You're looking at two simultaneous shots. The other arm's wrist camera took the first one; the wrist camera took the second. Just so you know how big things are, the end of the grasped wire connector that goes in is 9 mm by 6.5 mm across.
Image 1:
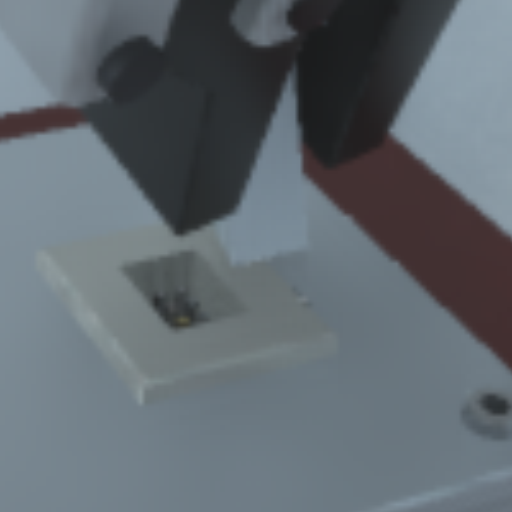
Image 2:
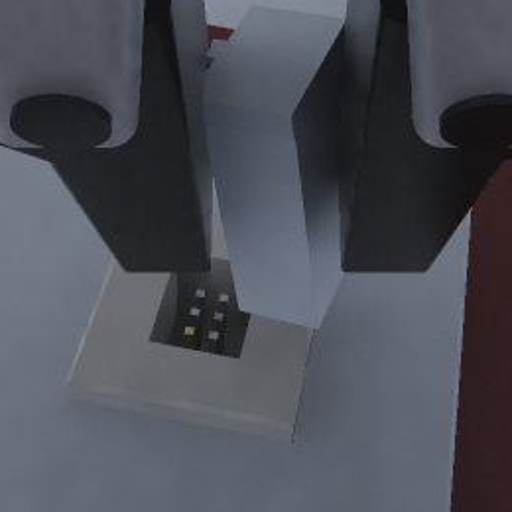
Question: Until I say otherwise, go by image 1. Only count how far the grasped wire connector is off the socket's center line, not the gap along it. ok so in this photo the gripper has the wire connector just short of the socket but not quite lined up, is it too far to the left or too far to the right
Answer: too far to the right
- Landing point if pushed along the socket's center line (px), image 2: (295, 308)

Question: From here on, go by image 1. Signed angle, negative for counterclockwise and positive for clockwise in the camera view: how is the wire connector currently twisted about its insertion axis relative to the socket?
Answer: 12°

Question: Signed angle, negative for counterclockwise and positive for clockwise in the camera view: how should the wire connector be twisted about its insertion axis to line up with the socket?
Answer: -12°
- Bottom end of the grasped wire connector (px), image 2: (299, 279)
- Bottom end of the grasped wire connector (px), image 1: (254, 227)

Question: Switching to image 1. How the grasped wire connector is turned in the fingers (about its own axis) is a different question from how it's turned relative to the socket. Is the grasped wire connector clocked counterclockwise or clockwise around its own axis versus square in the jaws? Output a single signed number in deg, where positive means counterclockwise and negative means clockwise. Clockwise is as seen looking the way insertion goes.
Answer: -22
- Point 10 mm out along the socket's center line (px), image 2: (212, 217)

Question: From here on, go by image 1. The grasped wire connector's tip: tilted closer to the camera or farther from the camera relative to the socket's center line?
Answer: Farther
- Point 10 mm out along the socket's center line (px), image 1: (191, 183)
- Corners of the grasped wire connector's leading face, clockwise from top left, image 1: (201, 206), (273, 188), (308, 249), (233, 269)
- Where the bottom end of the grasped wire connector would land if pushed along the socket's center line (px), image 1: (250, 264)

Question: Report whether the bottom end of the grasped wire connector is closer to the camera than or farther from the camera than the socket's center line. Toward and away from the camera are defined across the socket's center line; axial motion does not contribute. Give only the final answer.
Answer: Farther

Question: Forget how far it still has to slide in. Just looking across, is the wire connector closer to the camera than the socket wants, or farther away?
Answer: farther away
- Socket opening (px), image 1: (183, 288)

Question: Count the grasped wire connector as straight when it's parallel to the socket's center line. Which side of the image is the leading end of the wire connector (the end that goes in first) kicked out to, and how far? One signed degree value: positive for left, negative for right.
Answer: -9°
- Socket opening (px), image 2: (207, 302)
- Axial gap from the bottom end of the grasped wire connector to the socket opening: 3.6 mm
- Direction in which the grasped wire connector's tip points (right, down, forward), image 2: [0.10, 0.72, 0.69]
